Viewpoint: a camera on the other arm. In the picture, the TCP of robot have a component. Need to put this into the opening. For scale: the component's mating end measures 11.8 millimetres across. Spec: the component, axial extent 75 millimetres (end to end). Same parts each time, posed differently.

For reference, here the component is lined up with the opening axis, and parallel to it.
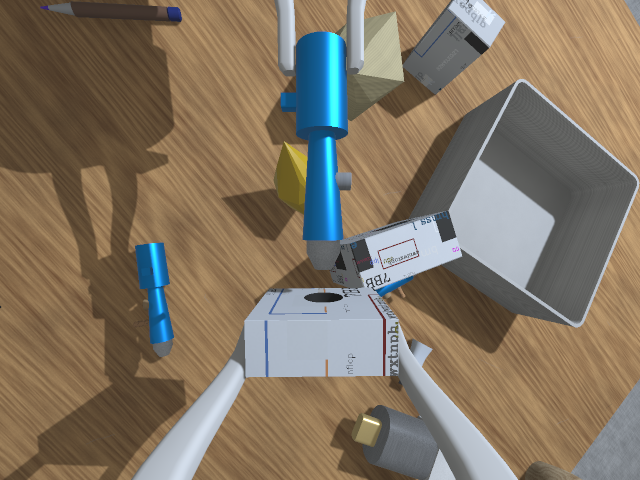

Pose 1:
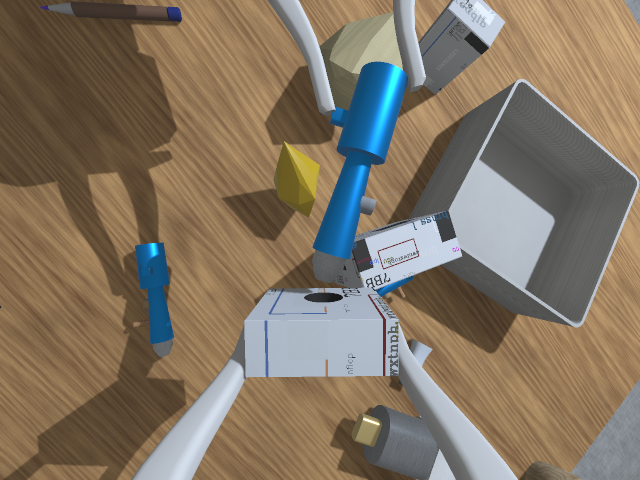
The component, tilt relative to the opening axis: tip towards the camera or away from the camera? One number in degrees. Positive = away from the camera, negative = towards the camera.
0
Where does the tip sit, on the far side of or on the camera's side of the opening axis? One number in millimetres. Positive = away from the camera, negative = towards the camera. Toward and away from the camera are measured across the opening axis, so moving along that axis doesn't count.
+3
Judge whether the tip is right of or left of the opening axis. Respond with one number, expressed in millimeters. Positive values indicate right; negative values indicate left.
0
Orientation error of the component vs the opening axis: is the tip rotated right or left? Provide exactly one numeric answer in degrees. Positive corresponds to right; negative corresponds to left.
-17
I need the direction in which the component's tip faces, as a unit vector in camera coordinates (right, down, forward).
[-0.28, 0.96, 0.06]

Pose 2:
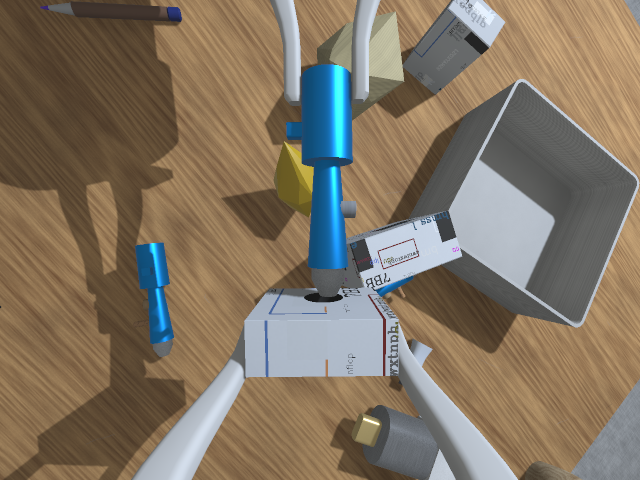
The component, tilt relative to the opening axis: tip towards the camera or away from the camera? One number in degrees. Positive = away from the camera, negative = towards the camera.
0
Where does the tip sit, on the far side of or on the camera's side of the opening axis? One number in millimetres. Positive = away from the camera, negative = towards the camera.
0
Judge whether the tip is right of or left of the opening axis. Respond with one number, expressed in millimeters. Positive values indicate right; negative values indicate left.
+2
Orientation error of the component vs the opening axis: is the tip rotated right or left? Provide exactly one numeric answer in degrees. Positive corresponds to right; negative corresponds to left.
0
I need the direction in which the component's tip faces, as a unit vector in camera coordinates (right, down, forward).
[0.01, 1.00, 0.06]

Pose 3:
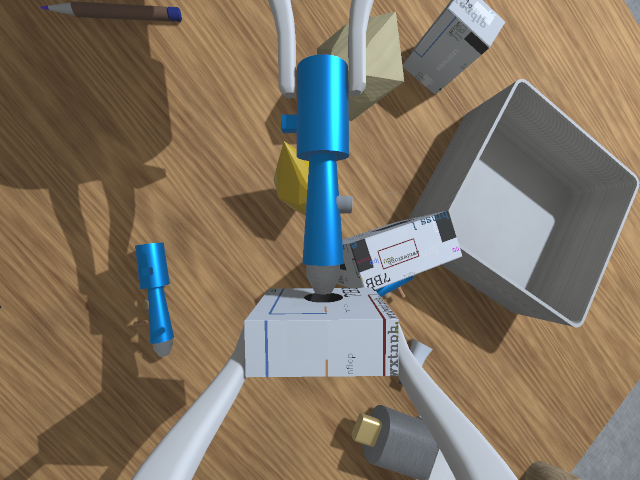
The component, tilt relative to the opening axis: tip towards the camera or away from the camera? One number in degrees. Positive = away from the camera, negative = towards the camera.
0
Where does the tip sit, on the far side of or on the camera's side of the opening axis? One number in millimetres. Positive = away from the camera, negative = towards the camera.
-2
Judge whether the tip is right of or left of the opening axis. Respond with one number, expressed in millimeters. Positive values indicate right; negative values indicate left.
0
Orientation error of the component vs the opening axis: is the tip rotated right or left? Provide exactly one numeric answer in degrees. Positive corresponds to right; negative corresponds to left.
0
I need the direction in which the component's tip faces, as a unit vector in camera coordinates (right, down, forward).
[0.00, 1.00, 0.06]

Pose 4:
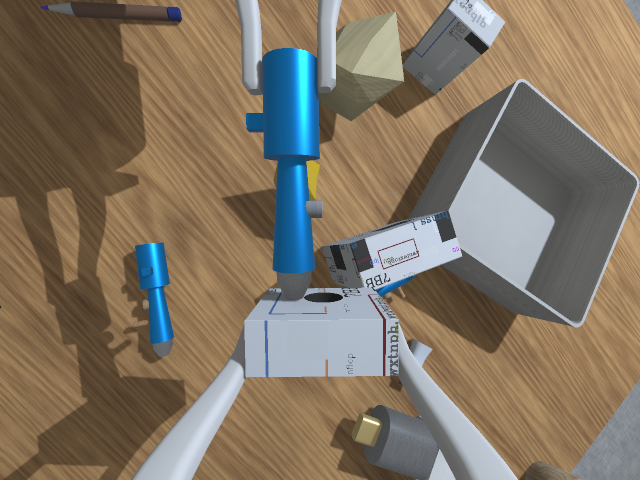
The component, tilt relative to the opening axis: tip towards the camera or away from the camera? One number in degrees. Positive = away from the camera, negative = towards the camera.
+5
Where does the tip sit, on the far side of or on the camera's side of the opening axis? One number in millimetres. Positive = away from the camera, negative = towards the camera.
-3
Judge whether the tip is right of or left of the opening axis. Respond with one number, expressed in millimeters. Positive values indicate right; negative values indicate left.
-10
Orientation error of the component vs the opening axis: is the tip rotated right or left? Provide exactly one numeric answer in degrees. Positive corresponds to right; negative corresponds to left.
0
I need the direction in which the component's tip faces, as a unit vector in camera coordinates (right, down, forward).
[0.00, 0.99, 0.15]

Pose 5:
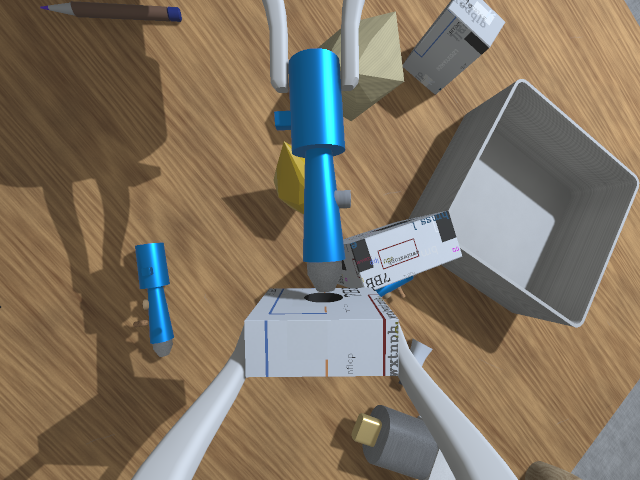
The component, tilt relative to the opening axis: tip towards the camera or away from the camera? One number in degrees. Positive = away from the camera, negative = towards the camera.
-1
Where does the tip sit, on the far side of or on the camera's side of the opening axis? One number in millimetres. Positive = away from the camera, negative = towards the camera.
-5
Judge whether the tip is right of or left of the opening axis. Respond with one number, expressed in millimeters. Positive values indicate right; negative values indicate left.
+1
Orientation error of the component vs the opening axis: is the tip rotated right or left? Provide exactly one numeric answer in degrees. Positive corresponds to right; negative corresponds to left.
+2
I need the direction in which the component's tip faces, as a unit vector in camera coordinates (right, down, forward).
[0.05, 1.00, 0.04]

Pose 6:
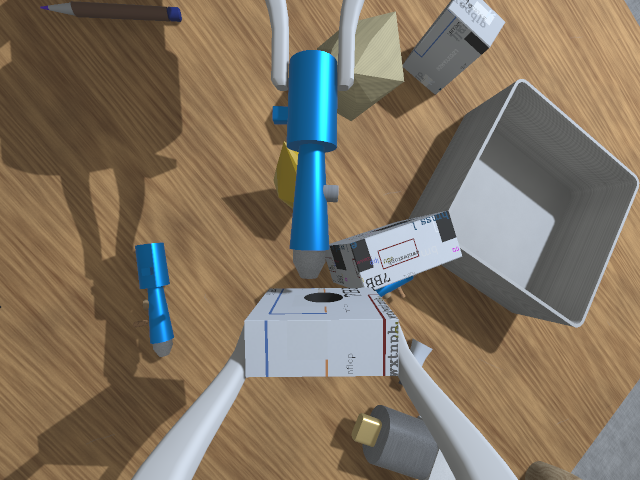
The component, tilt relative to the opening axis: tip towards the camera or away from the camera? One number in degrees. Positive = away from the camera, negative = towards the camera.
-1
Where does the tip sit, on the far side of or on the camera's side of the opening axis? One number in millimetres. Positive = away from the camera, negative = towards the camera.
+3
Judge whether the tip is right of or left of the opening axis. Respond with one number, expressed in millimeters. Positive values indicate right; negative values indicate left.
-5
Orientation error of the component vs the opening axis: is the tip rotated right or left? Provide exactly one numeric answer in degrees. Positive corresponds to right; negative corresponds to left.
-2
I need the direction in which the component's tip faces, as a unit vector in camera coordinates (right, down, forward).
[-0.02, 1.00, 0.05]

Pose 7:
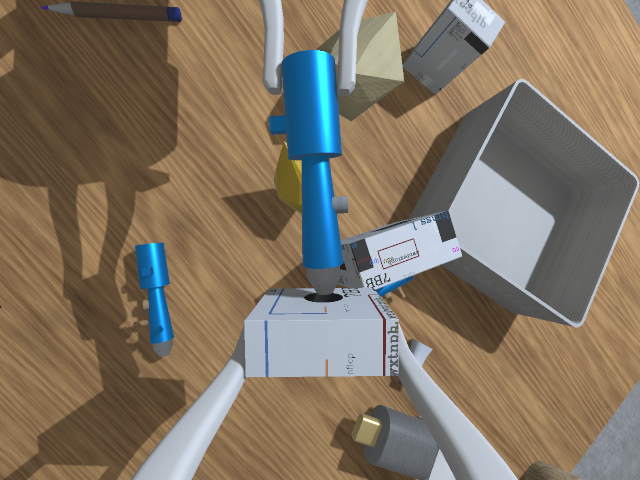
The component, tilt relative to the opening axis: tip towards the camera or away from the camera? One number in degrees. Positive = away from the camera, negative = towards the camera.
+5
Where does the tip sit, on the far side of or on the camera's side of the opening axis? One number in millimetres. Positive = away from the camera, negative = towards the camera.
0
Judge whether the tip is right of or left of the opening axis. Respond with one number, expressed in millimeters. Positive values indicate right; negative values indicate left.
+1
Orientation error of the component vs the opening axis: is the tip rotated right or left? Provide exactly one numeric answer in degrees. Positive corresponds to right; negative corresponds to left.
+4
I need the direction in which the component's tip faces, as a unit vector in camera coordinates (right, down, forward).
[0.07, 0.99, 0.15]
